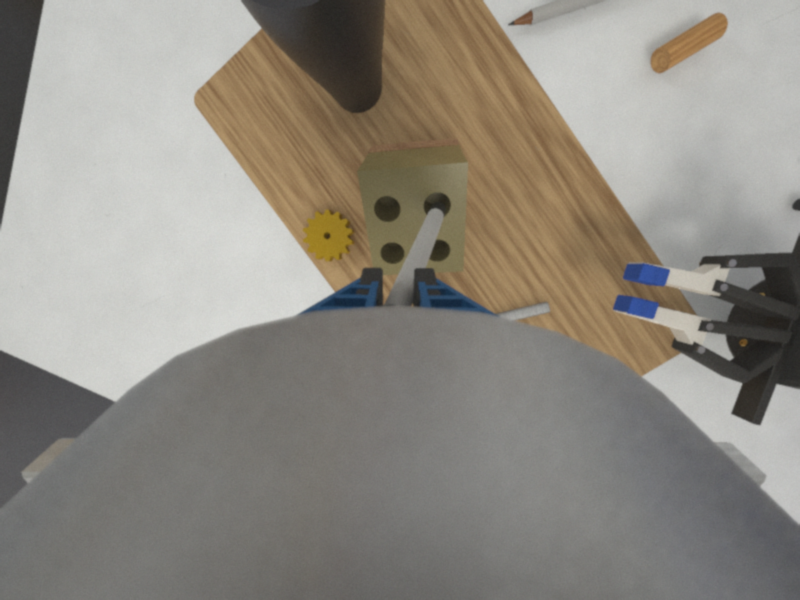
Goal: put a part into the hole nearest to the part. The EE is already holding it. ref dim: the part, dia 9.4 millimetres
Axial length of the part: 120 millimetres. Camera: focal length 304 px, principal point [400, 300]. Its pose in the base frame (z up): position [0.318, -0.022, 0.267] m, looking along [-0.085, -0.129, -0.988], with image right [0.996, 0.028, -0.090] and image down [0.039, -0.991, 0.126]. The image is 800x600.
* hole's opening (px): [437, 206]
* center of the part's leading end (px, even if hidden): [438, 209]
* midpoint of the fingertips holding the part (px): [398, 292]
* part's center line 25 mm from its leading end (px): [431, 225]
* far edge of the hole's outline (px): [438, 218]
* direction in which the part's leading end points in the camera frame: [0.25, -0.59, 0.77]
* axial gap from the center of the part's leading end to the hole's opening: 7.0 mm
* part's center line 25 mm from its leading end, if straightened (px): [440, 226]
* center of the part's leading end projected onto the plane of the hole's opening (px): [438, 205]
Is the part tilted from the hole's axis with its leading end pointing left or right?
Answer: right
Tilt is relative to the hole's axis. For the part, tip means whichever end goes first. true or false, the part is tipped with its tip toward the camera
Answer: false
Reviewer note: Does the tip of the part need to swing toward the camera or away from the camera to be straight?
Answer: The tip needs to swing 2° toward the camera.
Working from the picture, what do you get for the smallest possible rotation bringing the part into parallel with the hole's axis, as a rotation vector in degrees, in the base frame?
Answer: [0, 10, 6]
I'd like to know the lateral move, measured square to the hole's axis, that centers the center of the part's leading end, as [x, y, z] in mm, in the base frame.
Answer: [-0.5, -0.5, -0.3]
